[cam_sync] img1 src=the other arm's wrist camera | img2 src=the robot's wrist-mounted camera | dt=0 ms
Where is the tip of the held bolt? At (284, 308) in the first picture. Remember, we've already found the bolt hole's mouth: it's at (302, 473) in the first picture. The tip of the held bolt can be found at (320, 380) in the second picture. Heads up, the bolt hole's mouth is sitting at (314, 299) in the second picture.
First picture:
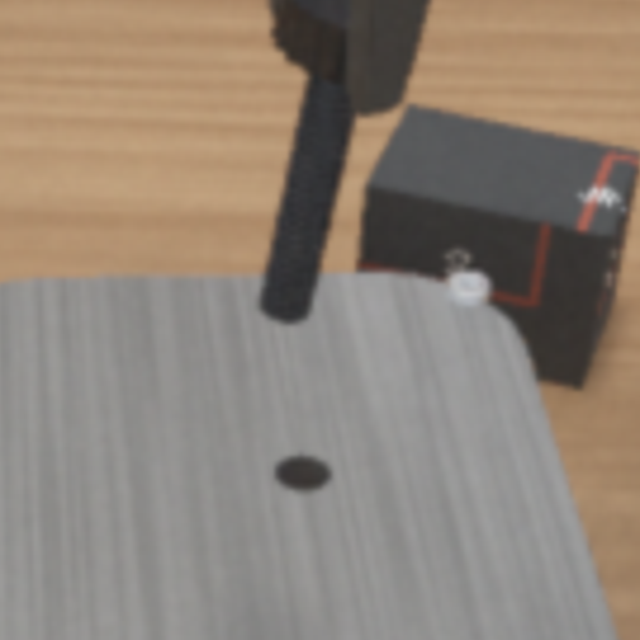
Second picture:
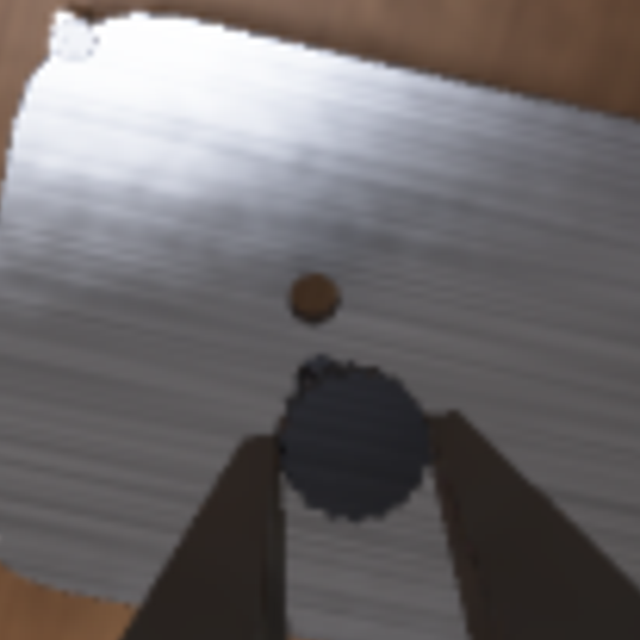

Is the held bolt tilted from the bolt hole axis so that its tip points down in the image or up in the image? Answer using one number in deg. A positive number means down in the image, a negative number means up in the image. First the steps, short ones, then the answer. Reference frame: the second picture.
Tip at (320, 380)
30 mm back along its center line: (347, 431)
If it were straight, that would be at (326, 463)
The difference has a component of 31.4 px up in the image
At about 9.79 px/mm, that's 31.4 / 9.79 = 3.2 mm
Its tail end leans asin(3.2 / 30) = 6° that way, so its tip points down in the image
Answer: 6
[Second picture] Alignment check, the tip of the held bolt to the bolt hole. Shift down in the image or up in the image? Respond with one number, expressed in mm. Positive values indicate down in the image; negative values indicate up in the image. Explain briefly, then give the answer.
Tip at (320, 380), bolt hole at (314, 299)
Gap along the axis ≈ 23.9 mm
Pushed straight in, it lands at (316, 329)
Its miss has a component of 29.4 px down in the image
Scale that way ≈ 7.7 px/mm
Offset = 29.4 / 7.7 = 3.8 mm
Answer: -3.8
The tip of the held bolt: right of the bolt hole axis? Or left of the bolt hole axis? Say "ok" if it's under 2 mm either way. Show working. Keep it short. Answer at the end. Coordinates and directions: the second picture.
Tip at (320, 380), bolt hole at (314, 299)
Gap along the axis ≈ 23.9 mm
Pushed straight in, it lands at (316, 329)
Its miss has a component of 2.3 px right
Scale that way ≈ 7.93 px/mm
Offset = 2.3 / 7.93 = 0.3 mm
Answer: ok
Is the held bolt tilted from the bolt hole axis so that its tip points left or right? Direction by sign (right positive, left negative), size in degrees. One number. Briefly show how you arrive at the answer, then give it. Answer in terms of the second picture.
Tip at (320, 380)
30 mm back along its center line: (347, 431)
If it were straight, that would be at (326, 463)
The difference has a component of 21.1 px right
At about 10.23 px/mm, that's 21.1 / 10.23 = 2.1 mm
Its tail end leans asin(2.1 / 30) = 4° that way, so its tip points left
Answer: -4
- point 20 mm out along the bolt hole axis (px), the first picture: (314, 331)
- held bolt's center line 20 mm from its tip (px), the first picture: (319, 151)
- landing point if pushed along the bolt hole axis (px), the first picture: (272, 480)
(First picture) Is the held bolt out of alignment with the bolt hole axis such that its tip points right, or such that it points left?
left
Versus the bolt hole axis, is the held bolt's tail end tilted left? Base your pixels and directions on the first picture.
no
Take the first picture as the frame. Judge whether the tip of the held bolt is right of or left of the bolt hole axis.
left
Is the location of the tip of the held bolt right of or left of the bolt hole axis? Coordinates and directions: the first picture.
left
